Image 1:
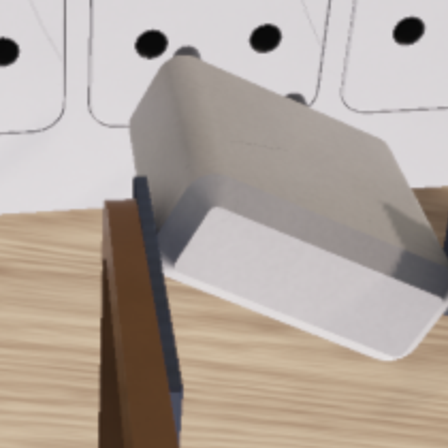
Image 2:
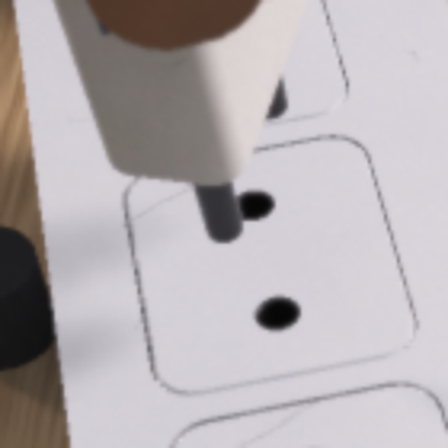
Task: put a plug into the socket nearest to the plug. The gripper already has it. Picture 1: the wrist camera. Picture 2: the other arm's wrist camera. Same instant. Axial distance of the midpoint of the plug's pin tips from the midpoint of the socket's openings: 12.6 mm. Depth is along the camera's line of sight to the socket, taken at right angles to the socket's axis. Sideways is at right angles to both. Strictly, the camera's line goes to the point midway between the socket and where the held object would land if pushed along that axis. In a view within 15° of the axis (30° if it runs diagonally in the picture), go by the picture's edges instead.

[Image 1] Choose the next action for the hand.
Tilt the plug's back end 3° right and 5° away from the camera, pivoting on its leading end. Turn it 26° counterclockwise, as seen from its back end. Move the plug 2 mm left and 1 mm towards the camera. Then guide it straight in.

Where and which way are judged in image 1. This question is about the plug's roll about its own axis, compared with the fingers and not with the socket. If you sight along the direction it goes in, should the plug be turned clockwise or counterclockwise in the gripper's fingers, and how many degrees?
Counterclockwise, 26 degrees

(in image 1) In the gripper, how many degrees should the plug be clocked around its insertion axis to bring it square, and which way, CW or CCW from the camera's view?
26° CCW
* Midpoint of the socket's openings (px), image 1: [208, 41]
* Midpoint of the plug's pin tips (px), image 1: [239, 80]
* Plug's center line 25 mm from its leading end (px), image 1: [268, 164]
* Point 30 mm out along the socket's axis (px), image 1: [254, 142]
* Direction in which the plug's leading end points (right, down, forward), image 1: [-0.02, -0.47, 0.88]
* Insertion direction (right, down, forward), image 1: [-0.10, -0.51, 0.85]
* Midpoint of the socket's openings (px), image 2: [264, 258]
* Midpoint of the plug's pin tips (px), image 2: [248, 169]
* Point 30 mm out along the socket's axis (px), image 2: [230, 61]
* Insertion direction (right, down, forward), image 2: [0.06, 0.58, 0.81]
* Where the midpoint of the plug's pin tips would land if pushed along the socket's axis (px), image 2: [262, 246]
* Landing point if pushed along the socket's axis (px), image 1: [221, 41]

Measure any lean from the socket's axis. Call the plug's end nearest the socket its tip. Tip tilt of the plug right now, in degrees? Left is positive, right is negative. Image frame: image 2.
-3°

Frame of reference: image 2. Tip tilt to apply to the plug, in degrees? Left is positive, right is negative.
+3°

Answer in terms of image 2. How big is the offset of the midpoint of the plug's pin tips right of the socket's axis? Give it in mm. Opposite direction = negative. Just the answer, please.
0
